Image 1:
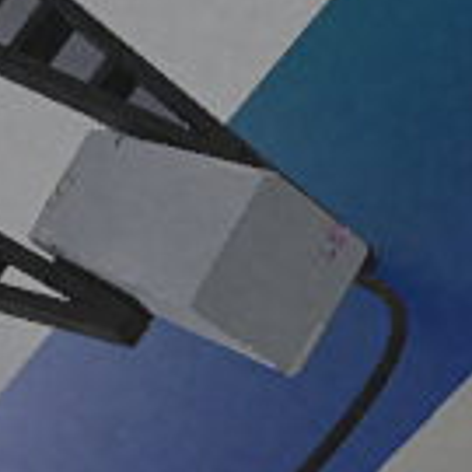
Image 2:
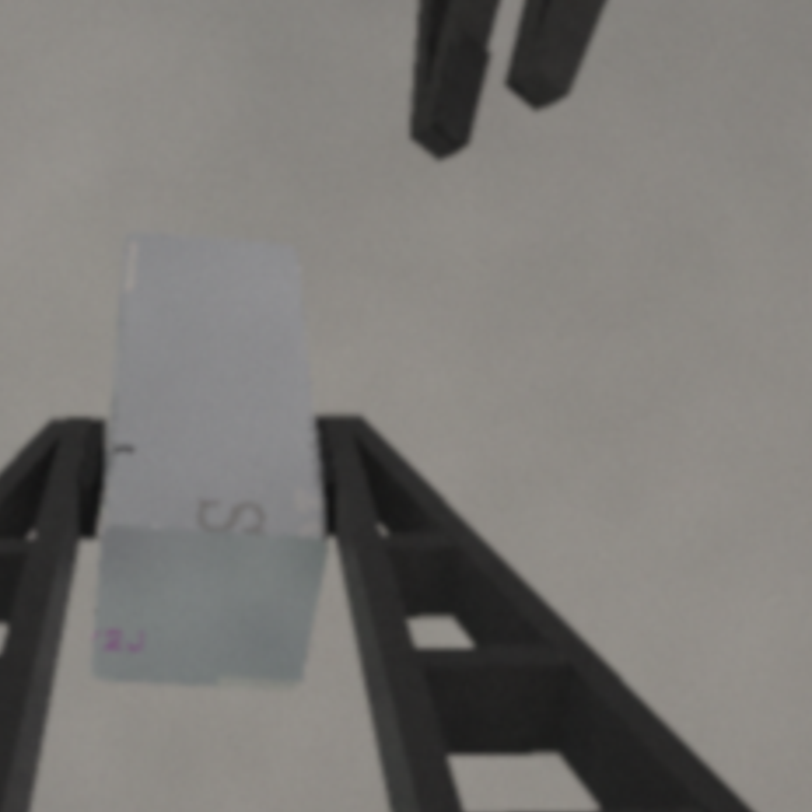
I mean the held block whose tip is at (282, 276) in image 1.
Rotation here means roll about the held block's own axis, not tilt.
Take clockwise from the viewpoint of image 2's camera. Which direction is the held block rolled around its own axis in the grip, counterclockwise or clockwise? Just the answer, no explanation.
Clockwise

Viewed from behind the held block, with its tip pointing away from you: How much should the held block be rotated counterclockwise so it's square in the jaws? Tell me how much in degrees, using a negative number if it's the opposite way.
+6

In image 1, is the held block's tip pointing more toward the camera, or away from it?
Toward
